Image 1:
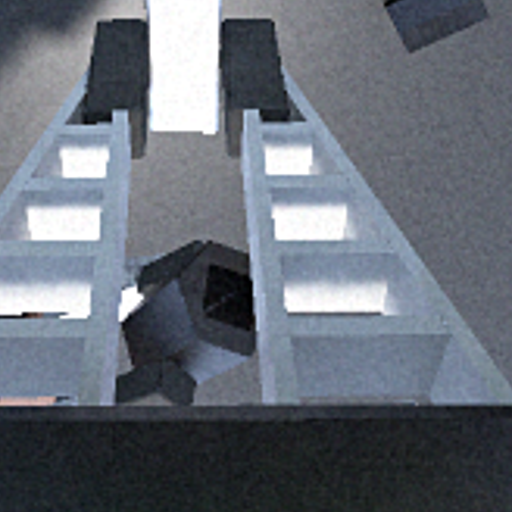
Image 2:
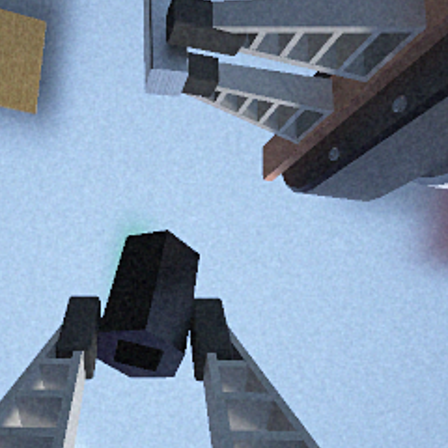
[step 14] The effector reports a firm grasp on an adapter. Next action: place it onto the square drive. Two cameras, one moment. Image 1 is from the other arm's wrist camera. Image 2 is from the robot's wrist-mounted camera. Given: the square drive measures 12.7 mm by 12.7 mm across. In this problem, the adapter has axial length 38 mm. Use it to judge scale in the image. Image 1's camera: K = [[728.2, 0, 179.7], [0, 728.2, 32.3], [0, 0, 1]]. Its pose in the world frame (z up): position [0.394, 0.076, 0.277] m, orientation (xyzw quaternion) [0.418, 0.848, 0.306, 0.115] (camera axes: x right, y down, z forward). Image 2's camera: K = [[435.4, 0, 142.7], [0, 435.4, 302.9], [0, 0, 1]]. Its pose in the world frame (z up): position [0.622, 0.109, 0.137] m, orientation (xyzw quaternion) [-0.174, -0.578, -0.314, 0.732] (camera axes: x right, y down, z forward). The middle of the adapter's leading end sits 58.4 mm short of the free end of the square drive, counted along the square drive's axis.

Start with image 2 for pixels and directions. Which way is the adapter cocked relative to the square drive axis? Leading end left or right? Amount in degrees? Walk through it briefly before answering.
Leading end at (159, 259)
30 mm back along its center line: (143, 331)
If it were straight, that would be at (161, 348)
The difference has a component of 16.3 px left
At about 3.22 px/mm, that's 16.3 / 3.22 = 5.1 mm
Its tail end leans asin(5.1 / 30) = 10° that way, so its leading end points right
Answer: Right, 10°
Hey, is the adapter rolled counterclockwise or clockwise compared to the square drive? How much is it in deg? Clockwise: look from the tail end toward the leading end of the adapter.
Counterclockwise, 3°
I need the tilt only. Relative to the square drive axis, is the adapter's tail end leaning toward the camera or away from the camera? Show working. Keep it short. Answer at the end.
If it were straight, the adapter would be seen about 75° from end-on
It's seen about 47° from end-on
Its tail end leans 75 - 47 = 28° toward the camera, so its leading end points away from the camera
Answer: Toward
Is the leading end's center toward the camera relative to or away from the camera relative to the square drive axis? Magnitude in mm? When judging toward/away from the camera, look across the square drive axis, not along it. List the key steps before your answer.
Image 2: leading end at (159, 259), square drive at (165, 83)
Image 1: leading end at (229, 296), square drive at (186, 109)
Let g be the gap along the axis, d the offset away from image 2's camera, and s the offset to the right in image 2
s ≈ -3.5 mm
In image 2 it looks 52.8 mm out along the axis: 0.81 g + 0.59 d + 0.01 s = 52.8
In image 1 it looks 10.1 mm across the axis (right is positive): 0.96 d - 0.28 s = 10.1
Solving: g = 58.3 mm, d = 9.5 mm
Answer: Away, 9.5 mm
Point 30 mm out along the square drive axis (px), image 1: (186, 216)
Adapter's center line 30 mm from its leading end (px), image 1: (179, 329)
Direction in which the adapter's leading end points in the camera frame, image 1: [0.40, -0.56, -0.73]
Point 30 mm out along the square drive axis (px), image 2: (167, 166)
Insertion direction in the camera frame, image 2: [-0.01, -0.99, 0.16]
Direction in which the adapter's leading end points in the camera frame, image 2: [0.18, -0.78, 0.60]
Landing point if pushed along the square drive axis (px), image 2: (156, 101)
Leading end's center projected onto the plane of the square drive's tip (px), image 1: (238, 106)
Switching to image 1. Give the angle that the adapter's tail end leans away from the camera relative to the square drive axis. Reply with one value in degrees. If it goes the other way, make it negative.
18
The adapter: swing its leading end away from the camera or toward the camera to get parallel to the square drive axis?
Away
